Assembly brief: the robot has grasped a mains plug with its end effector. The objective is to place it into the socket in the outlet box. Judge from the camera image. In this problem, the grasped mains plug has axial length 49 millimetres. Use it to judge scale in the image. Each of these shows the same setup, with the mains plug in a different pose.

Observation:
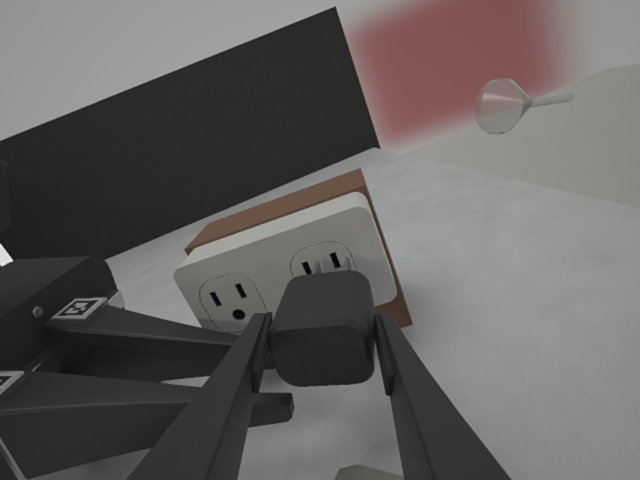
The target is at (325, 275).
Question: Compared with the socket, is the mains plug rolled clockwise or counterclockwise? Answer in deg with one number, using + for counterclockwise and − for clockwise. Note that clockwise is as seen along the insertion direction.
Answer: -9
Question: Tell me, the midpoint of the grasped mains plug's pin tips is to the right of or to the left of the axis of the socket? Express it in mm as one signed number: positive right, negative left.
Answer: 4
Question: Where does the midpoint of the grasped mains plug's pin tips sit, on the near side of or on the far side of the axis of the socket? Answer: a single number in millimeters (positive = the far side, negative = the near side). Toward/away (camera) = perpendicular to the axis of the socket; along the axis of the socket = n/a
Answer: -2
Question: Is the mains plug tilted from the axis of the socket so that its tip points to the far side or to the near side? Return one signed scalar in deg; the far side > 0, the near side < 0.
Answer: -4

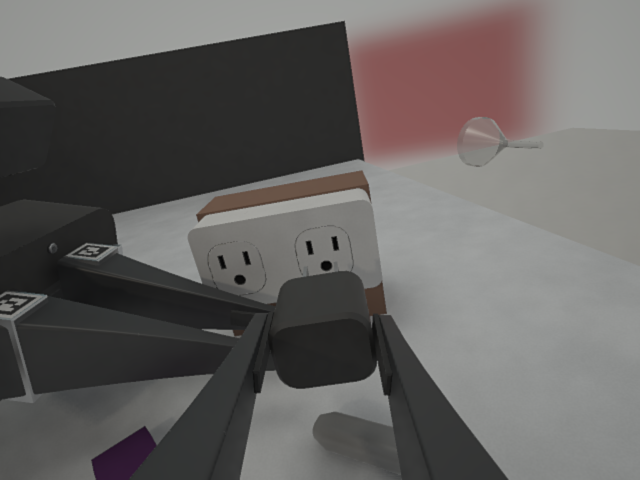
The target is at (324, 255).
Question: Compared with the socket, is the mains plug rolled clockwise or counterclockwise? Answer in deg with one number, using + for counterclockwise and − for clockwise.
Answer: 0
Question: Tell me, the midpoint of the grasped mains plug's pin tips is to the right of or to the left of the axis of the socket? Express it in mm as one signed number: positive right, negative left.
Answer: 0
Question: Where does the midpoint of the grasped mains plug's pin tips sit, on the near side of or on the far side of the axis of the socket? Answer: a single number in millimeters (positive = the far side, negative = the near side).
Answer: 0
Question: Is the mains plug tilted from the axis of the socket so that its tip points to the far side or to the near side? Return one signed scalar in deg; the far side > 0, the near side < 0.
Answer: 0

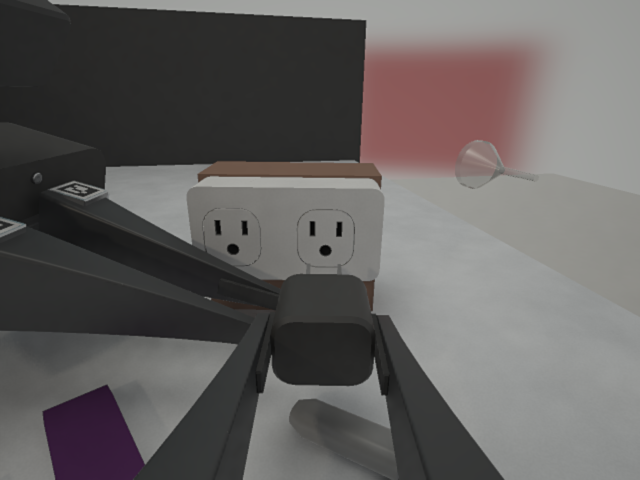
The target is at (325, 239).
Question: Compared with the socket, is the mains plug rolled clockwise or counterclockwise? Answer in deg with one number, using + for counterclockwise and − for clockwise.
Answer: 0
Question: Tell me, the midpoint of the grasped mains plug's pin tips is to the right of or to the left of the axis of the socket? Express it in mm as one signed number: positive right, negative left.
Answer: -1
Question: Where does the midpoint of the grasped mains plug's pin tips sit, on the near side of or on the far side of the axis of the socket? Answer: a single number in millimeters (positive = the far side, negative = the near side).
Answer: 10
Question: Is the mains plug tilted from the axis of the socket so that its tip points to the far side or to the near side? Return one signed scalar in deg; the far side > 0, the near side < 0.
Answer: 0

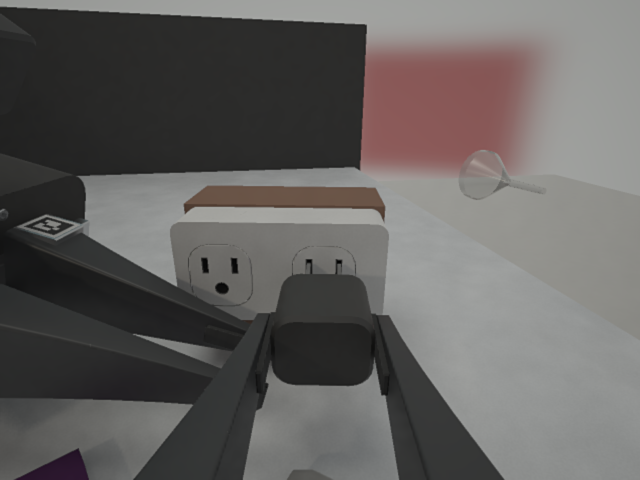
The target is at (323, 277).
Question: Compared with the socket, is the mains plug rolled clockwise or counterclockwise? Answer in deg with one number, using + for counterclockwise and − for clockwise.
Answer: 0
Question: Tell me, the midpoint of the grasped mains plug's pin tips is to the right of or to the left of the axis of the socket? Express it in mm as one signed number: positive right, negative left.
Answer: 0
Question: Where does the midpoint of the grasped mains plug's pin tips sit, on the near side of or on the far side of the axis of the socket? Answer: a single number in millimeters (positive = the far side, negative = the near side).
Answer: 0
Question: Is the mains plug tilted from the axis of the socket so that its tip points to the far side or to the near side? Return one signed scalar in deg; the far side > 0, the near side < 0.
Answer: 0

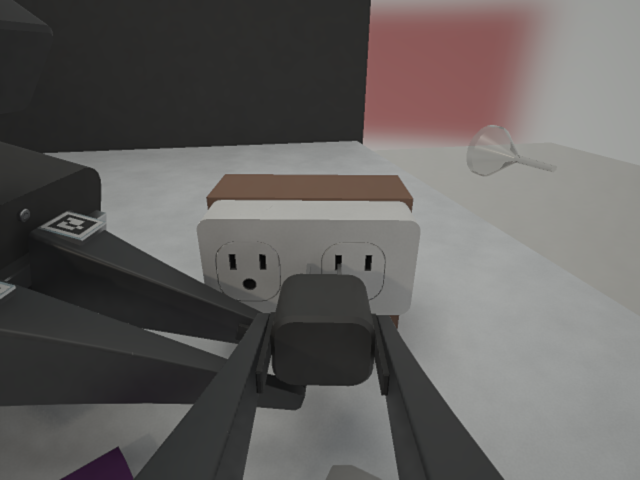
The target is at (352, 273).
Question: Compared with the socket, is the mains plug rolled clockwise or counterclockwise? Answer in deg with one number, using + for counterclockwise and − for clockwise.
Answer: 0
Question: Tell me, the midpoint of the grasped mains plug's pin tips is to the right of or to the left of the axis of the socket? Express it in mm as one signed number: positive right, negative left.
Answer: -13
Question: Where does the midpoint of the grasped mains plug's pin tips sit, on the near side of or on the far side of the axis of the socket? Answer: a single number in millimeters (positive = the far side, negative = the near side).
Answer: 1
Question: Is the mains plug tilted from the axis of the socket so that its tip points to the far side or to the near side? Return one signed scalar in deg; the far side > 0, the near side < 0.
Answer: 5

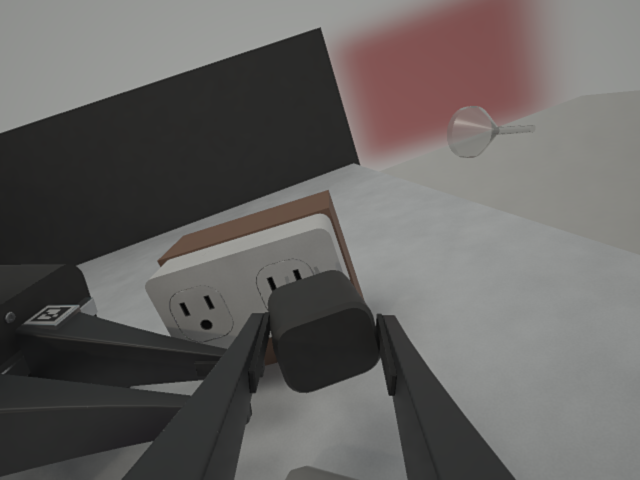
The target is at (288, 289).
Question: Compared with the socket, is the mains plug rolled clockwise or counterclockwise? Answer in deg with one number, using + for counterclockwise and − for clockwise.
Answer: -3
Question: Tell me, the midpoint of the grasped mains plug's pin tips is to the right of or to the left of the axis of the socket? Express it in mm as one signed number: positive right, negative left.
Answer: 8
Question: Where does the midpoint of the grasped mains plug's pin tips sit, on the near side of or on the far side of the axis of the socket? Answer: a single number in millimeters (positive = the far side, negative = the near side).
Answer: -9
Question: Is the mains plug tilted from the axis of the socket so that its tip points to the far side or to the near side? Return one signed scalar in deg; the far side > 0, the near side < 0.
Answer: 7

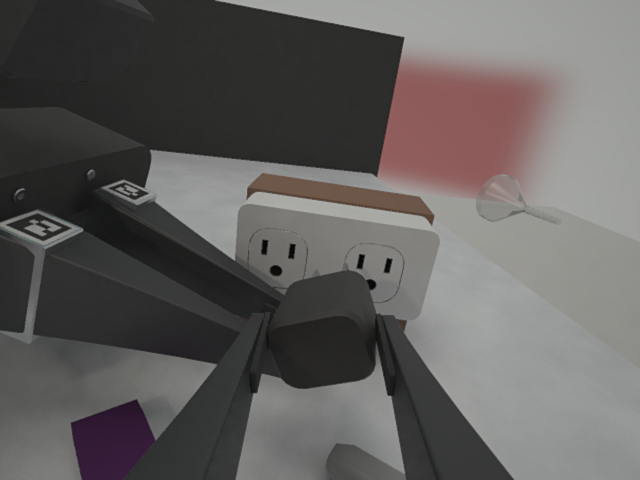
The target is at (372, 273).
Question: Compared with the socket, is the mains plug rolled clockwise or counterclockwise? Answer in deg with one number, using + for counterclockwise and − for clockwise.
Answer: 25
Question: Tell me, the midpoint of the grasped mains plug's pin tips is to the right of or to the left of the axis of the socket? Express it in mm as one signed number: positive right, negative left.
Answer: -16
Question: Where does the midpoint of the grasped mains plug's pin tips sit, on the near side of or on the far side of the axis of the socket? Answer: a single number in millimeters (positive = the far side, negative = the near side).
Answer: -4
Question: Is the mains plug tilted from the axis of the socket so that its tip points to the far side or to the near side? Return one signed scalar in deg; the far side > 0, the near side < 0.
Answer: 2

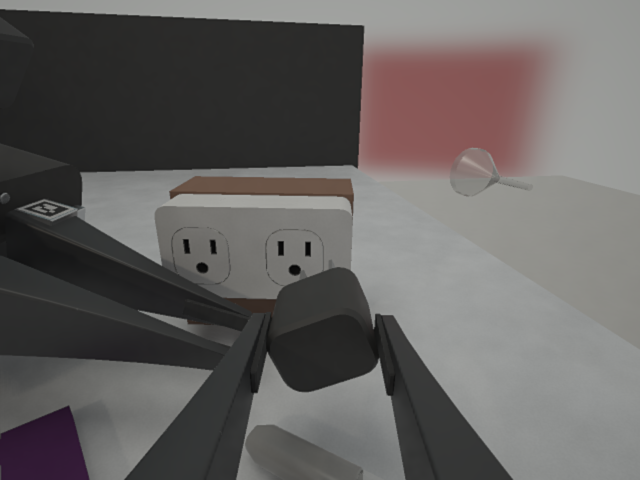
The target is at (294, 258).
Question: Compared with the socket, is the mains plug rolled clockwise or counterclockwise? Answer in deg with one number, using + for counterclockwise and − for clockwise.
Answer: 23
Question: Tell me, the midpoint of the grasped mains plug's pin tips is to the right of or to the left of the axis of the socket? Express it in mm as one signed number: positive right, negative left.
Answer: 14
